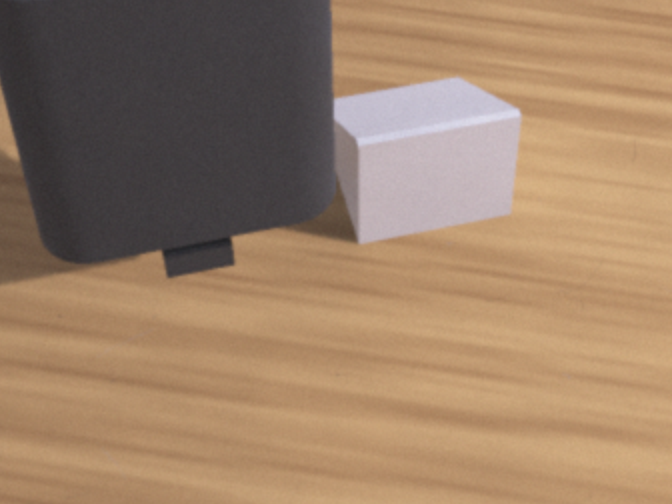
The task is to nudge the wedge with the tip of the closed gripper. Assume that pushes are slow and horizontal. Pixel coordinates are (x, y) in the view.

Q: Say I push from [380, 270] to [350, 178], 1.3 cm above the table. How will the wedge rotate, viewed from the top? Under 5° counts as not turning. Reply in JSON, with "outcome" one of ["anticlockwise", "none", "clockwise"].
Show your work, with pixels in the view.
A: In the view, it goes mostly up.
The center of mass is at [418, 146]. Projected to the push's height, it's at [418, 139].
The push's line passes left of the center of mass.
Pushing up, left of the center of mass, turns it clockwise.
Answer: {"outcome": "clockwise"}
